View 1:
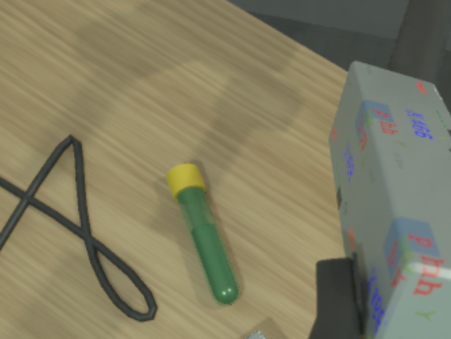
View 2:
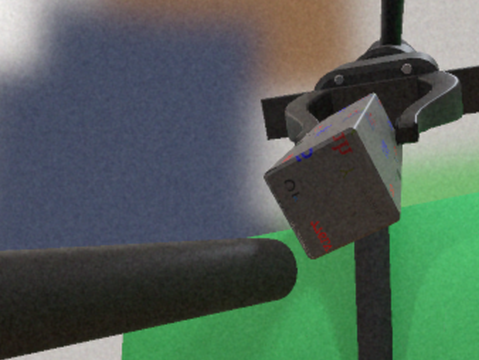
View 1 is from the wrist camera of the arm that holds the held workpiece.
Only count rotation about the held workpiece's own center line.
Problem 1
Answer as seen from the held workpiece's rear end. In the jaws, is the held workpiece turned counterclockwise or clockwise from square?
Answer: clockwise

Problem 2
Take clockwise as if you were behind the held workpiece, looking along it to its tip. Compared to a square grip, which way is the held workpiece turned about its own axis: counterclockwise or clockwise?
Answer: clockwise
